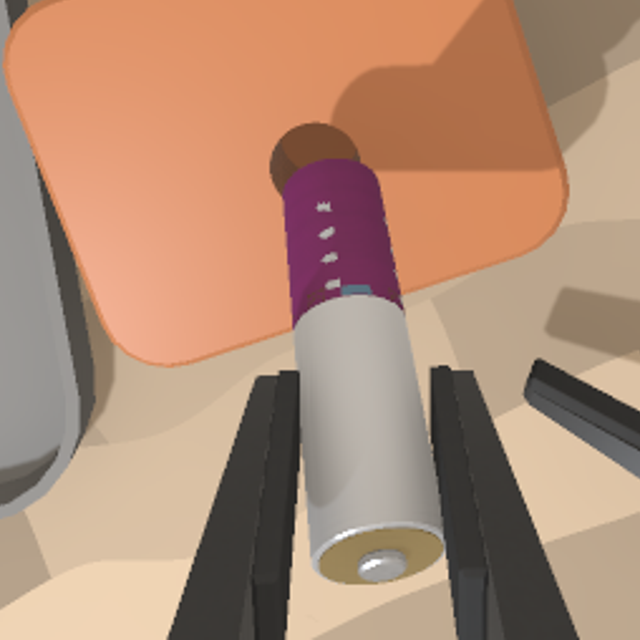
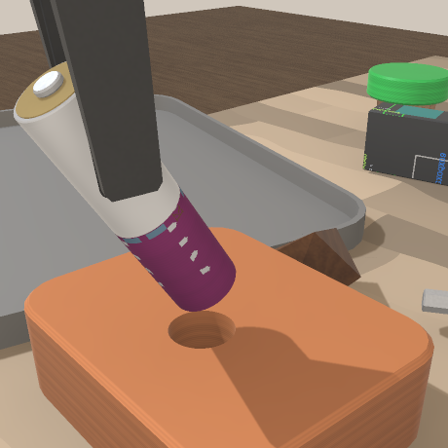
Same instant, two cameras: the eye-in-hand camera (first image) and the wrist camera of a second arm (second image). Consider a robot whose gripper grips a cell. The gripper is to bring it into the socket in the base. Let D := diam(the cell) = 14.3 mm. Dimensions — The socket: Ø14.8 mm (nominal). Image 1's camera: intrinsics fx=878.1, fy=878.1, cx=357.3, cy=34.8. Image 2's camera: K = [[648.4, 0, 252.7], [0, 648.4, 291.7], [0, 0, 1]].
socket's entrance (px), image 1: (315, 167)
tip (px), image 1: (331, 190)
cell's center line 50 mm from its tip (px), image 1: (381, 558)
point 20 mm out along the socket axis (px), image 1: (309, 207)
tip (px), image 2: (205, 283)
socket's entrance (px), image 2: (201, 328)
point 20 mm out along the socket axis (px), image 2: (199, 246)
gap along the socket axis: 12.8 mm
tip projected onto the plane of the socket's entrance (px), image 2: (206, 335)
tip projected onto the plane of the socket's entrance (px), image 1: (333, 166)
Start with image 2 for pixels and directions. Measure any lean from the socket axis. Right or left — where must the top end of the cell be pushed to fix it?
It must be pushed to the right.
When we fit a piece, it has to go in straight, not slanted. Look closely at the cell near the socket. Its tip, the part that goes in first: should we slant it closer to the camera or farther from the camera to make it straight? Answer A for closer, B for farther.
A
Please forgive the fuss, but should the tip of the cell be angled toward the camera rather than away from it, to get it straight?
Yes
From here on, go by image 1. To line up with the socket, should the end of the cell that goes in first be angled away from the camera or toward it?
away
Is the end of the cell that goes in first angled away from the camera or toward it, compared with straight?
toward
